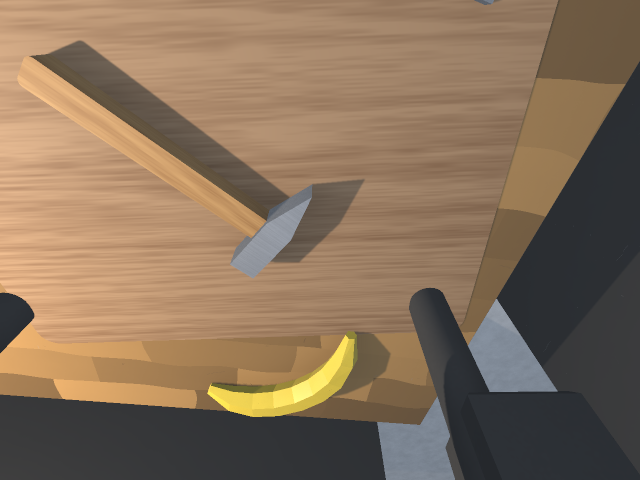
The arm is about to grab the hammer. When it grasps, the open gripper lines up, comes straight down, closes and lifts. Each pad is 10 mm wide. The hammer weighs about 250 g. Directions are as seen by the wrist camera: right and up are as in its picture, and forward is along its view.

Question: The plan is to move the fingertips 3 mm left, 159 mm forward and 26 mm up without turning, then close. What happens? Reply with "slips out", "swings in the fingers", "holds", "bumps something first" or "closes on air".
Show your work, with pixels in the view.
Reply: Open fingertips: (217, 228) and (347, 226)
Their height above the table: 7 mm
Way in: clear.
The fingers overlap it by 14 mm from their tips.
Width at the pads: 32 mm
Once gripped, the pads press on it about 10° from head-on.
Weight: about 250 g
Center of mass: (258, 228), 6 mm horizontally from the middle of where it's gripped
The pads can hold that.
Answer: holds

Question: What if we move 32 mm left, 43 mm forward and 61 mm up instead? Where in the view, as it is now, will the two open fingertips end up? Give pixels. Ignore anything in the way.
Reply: (47, 125) and (297, 123)

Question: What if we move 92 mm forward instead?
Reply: (183, 271) and (362, 269)

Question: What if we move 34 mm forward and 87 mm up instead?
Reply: (114, 44) and (383, 41)

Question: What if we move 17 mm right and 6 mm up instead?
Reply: (99, 283) and (477, 279)

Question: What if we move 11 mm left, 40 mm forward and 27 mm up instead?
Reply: (96, 214) and (350, 212)

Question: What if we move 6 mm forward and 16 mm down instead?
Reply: (51, 359) and (403, 355)

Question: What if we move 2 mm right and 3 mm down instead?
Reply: (38, 320) and (416, 316)

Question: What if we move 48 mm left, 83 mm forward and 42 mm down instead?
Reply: (81, 356) and (270, 354)
